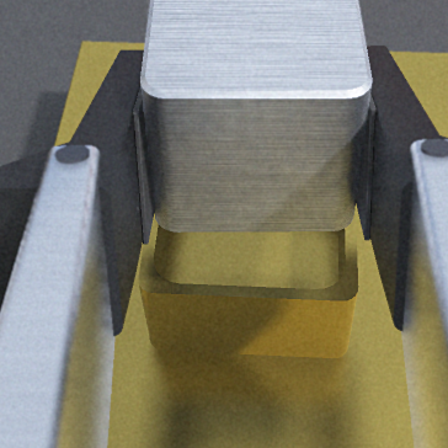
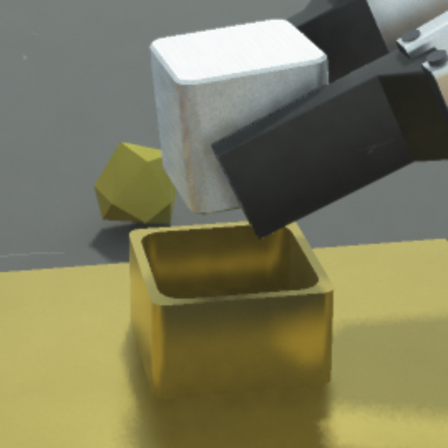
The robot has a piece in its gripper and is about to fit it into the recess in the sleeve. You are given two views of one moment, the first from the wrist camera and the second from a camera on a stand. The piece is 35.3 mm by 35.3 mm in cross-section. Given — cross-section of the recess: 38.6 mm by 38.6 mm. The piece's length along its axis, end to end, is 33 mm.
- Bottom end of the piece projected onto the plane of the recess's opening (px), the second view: (246, 257)
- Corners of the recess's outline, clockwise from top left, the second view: (137, 233), (286, 222), (324, 287), (161, 301)
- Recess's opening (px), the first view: (252, 205)
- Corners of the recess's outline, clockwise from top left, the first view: (171, 133), (342, 139), (346, 290), (149, 282)
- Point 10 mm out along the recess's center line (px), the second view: (227, 221)
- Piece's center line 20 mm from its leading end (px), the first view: (254, 81)
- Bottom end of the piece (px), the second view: (247, 177)
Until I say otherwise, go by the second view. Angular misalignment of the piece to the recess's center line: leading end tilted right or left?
Right
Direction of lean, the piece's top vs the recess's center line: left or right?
Left
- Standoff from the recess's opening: 21.0 mm
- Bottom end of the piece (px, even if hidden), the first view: (253, 161)
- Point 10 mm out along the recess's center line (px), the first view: (252, 176)
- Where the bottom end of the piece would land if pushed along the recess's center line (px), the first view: (253, 225)
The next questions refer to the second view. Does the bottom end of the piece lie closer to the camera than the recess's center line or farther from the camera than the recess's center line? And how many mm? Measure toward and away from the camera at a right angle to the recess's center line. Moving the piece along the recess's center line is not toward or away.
1.5 mm farther
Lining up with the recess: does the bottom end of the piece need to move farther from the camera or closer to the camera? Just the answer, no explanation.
Closer
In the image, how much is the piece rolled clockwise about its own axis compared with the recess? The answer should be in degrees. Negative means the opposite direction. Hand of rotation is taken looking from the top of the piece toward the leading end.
-4
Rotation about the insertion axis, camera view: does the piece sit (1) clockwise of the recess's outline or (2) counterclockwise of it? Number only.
2
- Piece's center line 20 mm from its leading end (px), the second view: (240, 99)
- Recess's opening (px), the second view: (227, 259)
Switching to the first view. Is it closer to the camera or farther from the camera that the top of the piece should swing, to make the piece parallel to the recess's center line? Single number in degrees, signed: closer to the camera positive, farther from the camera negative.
5
